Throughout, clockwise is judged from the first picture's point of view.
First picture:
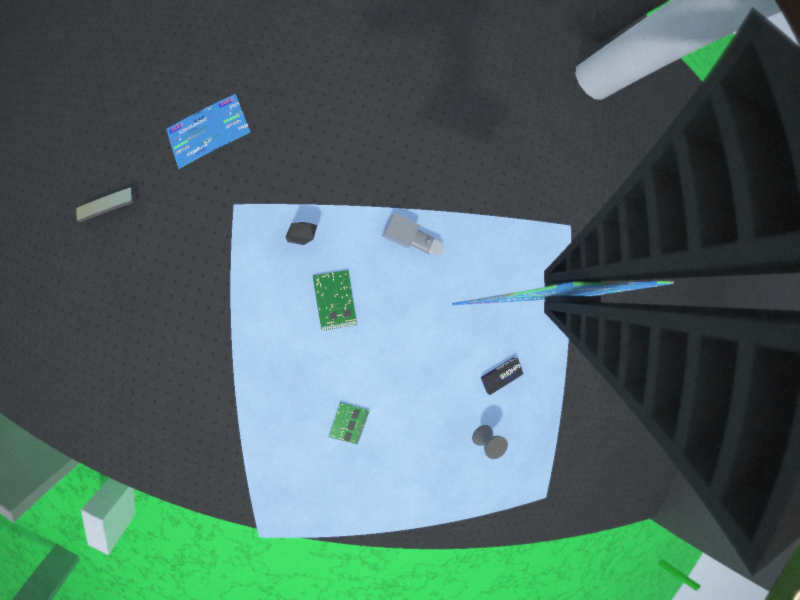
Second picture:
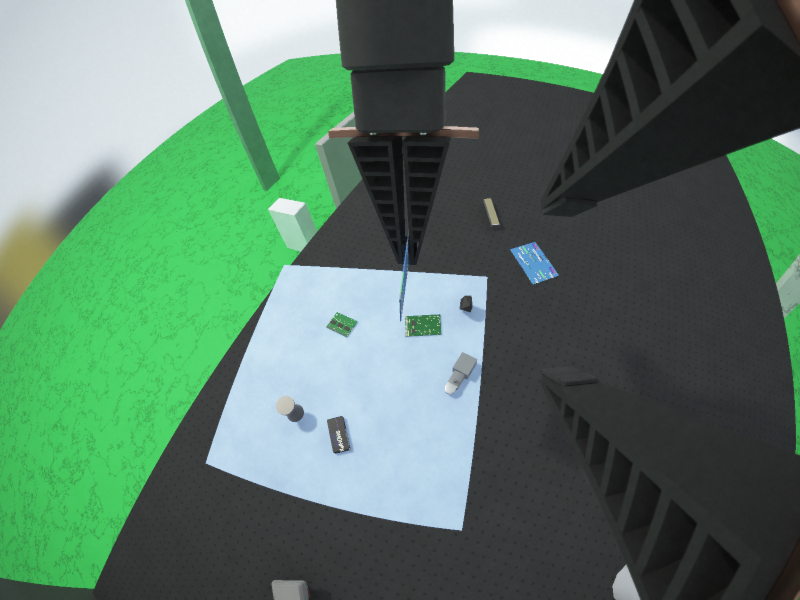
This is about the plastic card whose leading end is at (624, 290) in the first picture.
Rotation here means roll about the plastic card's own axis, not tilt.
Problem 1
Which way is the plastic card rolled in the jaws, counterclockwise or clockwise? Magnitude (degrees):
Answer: 7 degrees counterclockwise

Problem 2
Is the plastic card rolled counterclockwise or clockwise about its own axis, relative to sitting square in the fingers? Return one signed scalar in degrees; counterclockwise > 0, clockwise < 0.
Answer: 7
